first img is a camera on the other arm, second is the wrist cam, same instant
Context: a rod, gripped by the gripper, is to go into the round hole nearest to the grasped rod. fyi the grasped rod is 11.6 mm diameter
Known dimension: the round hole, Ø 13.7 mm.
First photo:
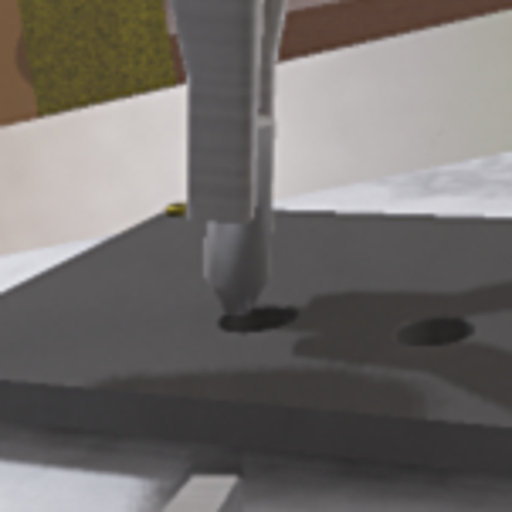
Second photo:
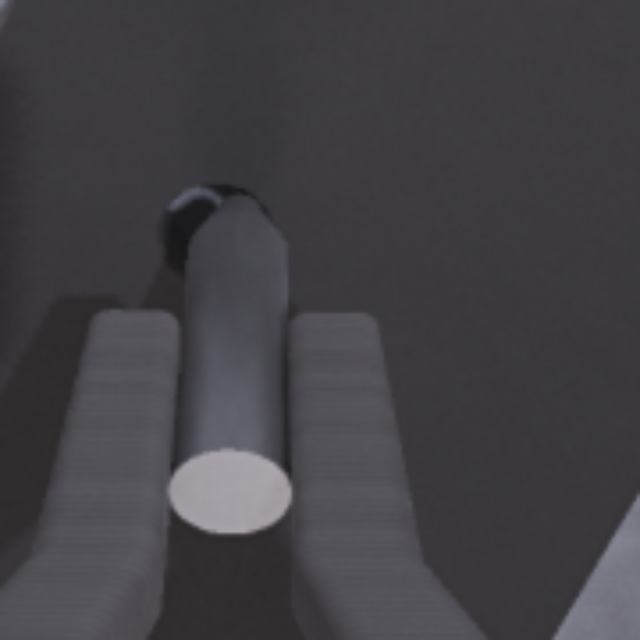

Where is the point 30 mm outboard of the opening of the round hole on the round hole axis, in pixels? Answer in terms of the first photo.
(234, 156)
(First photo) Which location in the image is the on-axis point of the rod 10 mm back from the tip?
(238, 259)
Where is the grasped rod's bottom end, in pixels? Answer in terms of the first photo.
(236, 311)
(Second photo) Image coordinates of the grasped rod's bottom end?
(239, 208)
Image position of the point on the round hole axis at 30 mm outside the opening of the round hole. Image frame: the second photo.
(203, 429)
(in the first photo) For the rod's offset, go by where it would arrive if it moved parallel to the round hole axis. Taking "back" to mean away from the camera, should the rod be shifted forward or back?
forward
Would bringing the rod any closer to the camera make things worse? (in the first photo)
No
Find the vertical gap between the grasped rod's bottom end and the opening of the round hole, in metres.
0.0005 m
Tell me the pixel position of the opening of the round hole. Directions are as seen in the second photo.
(216, 236)
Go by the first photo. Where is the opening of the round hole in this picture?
(258, 318)
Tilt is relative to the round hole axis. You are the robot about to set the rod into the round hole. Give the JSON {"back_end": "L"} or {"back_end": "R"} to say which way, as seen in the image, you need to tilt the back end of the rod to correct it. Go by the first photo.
{"back_end": "L"}
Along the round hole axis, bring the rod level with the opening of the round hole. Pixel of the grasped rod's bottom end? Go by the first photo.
(237, 314)
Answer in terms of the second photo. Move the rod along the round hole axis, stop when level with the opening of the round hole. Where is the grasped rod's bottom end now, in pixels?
(239, 206)
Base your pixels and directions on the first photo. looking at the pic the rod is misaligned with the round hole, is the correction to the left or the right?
to the right
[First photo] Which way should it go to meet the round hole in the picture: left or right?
Right
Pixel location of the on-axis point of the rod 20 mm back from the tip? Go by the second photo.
(234, 349)
